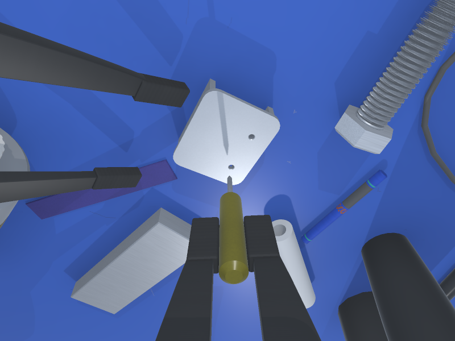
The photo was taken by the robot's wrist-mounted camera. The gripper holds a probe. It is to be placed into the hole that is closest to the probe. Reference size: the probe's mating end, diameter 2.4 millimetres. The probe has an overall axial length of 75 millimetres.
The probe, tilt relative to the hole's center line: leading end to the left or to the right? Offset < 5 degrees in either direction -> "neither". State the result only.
neither

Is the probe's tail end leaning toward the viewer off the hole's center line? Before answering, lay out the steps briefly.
Leading end at (229, 175)
50 mm back along its center line: (231, 231)
If it were straight, that would be at (233, 256)
The difference has a component of 21.5 px toward the viewer
At about 1.66 px/mm, that's 21.5 / 1.66 = 13.0 mm
Its tail end leans asin(13.0 / 50) = 15° that way, so its leading end points away from the viewer
=> Yes
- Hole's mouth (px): (231, 167)
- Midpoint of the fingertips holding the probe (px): (231, 223)
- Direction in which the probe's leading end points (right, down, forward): [-0.01, -0.40, 0.91]
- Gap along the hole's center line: 6.1 mm
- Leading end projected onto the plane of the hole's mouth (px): (229, 168)
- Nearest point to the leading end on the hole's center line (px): (231, 174)
